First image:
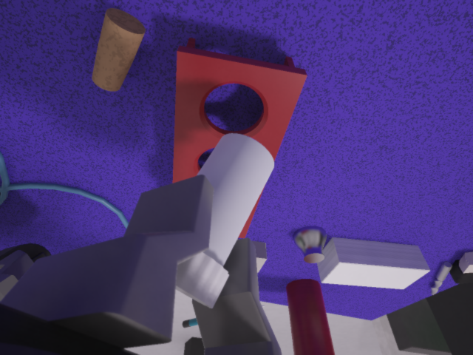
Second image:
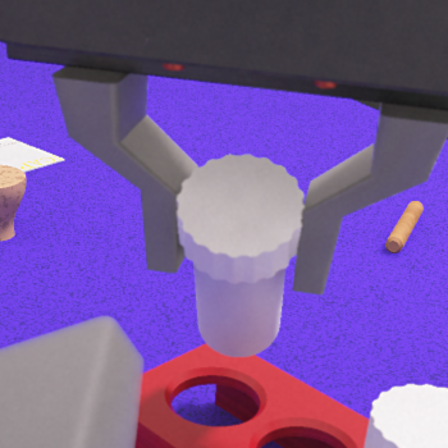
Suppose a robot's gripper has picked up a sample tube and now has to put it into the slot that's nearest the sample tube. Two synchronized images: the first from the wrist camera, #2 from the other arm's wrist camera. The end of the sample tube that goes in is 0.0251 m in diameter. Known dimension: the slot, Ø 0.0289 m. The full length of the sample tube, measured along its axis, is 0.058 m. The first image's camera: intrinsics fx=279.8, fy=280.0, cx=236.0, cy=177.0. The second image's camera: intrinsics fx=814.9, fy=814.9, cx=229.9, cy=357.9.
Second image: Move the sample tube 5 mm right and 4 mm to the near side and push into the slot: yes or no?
No. That move goes the wrong way. Swing the sample tube's rear end 2 degrees right and 30 degrees to the far side, pivoting on its leading end. Move the sample tube 5 mm left and 4 mm to the near side. Then push it straight in.

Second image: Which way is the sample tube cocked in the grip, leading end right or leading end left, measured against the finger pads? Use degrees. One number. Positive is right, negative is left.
-2
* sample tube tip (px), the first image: (247, 153)
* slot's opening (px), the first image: (233, 113)
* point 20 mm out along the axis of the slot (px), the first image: (233, 140)
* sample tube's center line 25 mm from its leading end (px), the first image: (218, 201)
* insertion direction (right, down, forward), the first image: [0.00, -0.72, 0.70]
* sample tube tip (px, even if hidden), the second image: (238, 322)
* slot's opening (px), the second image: (216, 395)
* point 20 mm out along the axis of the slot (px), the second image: (219, 342)
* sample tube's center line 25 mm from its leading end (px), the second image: (239, 278)
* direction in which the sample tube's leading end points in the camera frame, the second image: [0.00, 0.46, 0.89]
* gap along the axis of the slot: 25 mm
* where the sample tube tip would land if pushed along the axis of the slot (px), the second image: (233, 390)
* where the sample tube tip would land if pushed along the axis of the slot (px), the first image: (246, 118)
